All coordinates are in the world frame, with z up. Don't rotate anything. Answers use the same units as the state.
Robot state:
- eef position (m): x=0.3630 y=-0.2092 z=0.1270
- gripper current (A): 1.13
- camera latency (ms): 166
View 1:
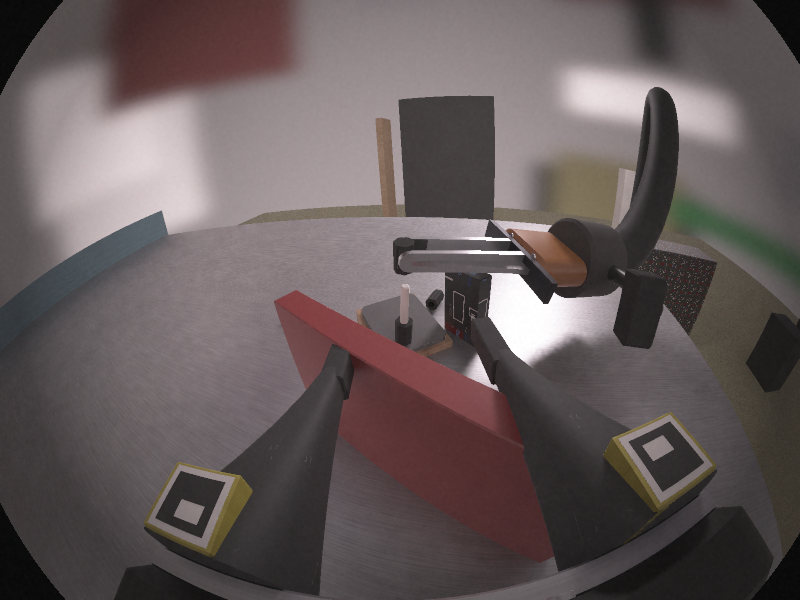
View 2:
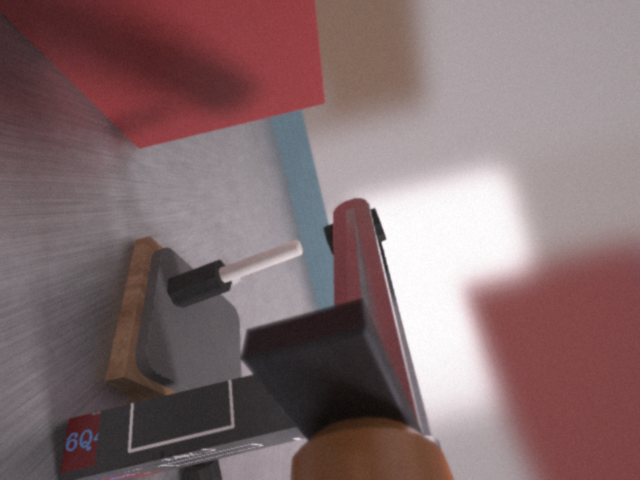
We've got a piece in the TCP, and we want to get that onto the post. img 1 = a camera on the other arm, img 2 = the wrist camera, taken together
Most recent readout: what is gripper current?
1.13 A
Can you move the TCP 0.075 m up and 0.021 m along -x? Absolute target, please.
x=0.3420 y=-0.2092 z=0.2020
